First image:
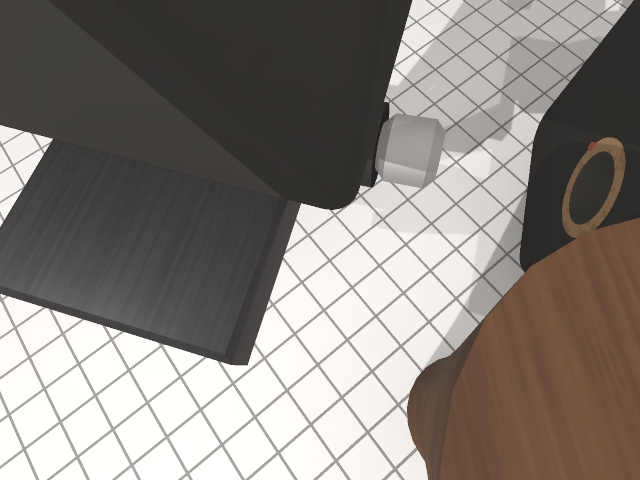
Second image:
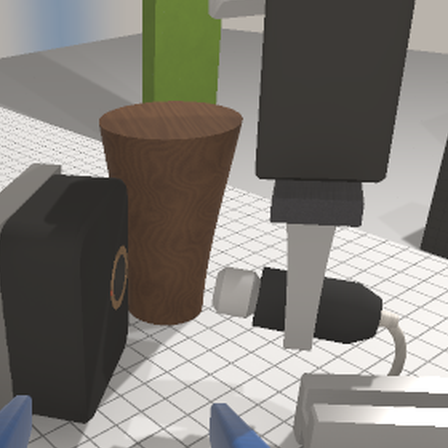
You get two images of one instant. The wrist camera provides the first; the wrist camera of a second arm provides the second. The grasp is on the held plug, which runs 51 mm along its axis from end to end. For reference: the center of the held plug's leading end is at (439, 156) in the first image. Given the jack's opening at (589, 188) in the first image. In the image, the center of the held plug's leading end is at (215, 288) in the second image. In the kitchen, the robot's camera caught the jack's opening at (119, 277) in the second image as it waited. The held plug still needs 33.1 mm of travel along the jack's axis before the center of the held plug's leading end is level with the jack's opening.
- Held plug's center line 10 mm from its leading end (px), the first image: (397, 149)
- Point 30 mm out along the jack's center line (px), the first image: (453, 159)
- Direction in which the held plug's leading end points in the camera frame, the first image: [0.96, 0.21, -0.20]
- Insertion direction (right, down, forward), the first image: [0.96, 0.24, -0.13]
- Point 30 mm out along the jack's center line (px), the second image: (205, 287)
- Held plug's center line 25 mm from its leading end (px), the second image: (292, 302)
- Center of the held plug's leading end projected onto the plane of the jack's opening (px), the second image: (119, 277)
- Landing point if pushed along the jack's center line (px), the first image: (589, 188)
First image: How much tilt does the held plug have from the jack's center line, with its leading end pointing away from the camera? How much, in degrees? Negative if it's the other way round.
-4
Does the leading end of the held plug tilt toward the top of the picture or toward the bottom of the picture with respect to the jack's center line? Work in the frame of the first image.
Up
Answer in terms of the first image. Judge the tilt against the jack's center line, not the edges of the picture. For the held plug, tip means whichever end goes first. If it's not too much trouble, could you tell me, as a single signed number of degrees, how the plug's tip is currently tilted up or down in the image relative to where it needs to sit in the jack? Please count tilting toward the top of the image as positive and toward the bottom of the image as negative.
+3°
